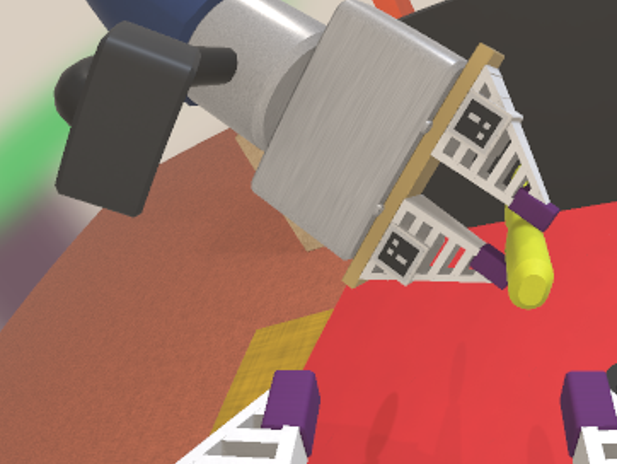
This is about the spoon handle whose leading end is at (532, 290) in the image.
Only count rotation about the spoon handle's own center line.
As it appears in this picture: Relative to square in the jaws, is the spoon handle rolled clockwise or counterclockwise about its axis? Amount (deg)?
counterclockwise, 16 degrees
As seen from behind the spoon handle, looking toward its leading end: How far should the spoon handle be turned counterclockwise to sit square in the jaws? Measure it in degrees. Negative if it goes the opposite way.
+16
